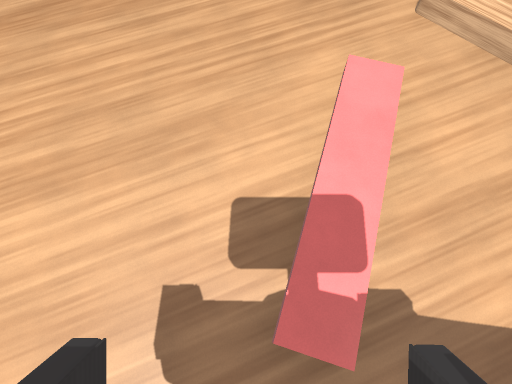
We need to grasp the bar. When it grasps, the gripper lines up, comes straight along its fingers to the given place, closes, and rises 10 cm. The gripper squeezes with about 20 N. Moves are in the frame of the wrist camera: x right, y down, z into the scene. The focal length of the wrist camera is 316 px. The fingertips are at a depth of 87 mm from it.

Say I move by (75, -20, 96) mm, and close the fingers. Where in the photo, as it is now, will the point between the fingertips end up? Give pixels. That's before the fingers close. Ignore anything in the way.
(385, 241)

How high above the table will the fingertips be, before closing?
6 mm

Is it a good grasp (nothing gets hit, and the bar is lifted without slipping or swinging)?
No

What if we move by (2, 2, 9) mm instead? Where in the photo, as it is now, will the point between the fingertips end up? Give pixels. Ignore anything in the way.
(262, 357)

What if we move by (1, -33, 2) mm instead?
(260, 249)

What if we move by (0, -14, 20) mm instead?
(256, 295)
